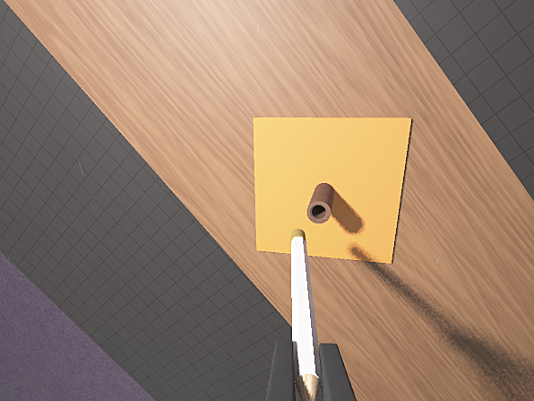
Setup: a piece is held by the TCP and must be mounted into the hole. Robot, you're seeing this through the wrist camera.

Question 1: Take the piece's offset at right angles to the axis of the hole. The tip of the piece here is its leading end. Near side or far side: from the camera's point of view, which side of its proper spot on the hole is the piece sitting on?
Far side
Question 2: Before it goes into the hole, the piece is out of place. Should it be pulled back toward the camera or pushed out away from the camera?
Pulled back
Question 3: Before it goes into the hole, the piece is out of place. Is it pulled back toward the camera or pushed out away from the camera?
Pushed out
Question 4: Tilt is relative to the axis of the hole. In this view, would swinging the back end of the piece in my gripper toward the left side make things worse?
No
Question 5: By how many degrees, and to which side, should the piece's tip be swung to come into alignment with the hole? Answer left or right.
9 degrees, right
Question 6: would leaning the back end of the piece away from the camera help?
yes
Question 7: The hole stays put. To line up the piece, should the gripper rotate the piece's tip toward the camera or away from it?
Rotate the tip 4° toward the camera.
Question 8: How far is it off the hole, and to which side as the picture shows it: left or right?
8.4 mm to the left
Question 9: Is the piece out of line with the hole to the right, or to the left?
left
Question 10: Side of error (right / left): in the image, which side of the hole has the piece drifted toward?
Left
